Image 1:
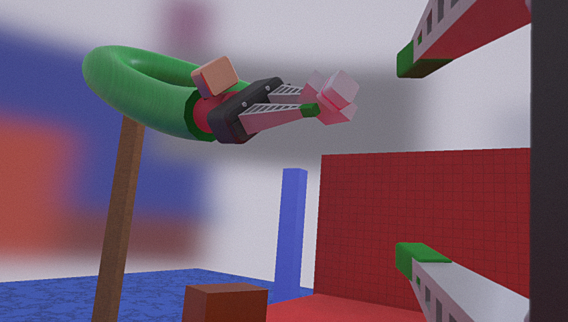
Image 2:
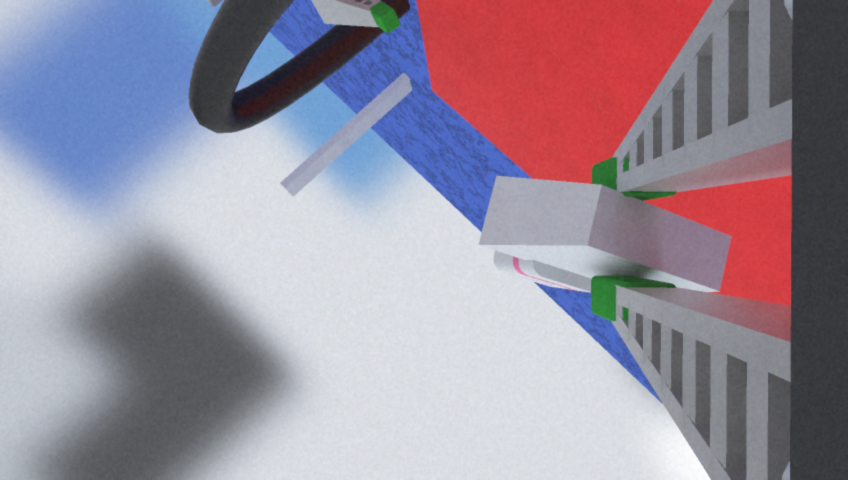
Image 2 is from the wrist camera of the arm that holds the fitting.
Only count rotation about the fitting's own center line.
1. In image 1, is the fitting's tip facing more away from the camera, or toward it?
Toward
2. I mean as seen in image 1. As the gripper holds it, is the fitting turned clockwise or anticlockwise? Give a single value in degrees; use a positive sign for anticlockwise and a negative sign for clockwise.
16
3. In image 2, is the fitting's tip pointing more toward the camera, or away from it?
Away
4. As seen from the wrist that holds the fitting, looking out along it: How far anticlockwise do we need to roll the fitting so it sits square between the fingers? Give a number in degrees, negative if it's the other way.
16
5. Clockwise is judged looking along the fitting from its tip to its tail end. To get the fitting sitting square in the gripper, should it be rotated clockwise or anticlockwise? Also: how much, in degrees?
Clockwise, 16°
